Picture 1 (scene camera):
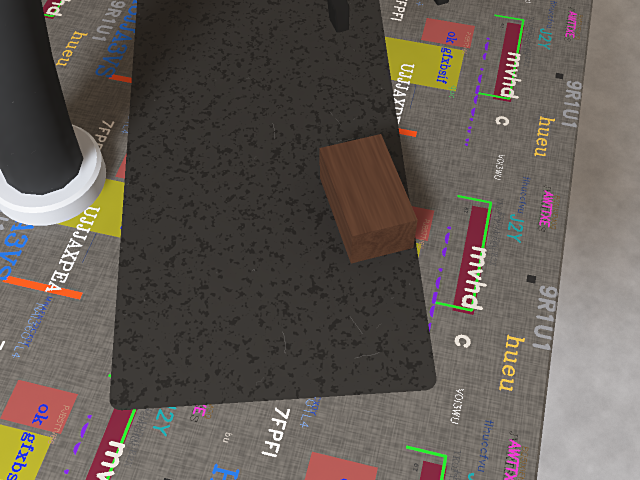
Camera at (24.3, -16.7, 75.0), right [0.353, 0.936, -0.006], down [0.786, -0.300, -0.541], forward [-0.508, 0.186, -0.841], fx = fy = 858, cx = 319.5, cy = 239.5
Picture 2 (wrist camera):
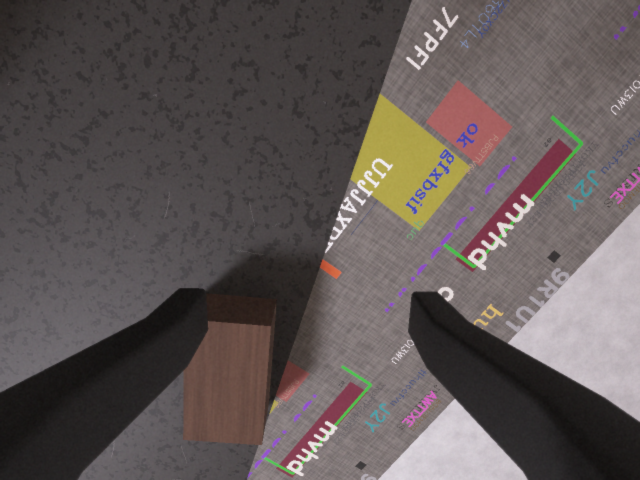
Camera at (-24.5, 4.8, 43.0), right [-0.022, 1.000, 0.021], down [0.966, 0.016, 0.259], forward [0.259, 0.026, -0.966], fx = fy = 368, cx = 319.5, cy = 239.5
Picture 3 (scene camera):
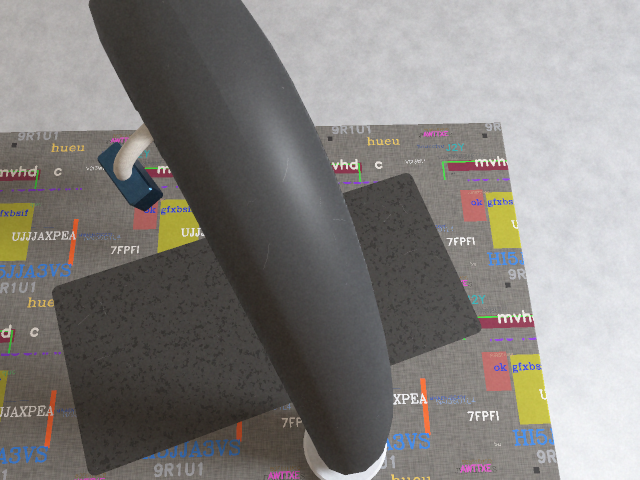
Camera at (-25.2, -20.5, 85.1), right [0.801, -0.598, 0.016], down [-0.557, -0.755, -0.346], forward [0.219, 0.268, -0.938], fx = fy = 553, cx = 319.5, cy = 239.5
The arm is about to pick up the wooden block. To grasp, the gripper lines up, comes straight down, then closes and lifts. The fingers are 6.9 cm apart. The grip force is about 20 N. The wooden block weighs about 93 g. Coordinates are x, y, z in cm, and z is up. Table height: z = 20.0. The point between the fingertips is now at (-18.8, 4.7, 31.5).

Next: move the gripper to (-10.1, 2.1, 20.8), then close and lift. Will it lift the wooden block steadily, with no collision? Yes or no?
No

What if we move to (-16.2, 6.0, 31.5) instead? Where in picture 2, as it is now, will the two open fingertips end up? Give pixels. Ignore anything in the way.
(247, 378) and (438, 379)

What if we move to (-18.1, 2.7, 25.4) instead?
(201, 269) and (337, 271)

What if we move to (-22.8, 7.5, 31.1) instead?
(290, 193) and (501, 197)

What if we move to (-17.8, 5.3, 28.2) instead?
(242, 299) and (401, 301)
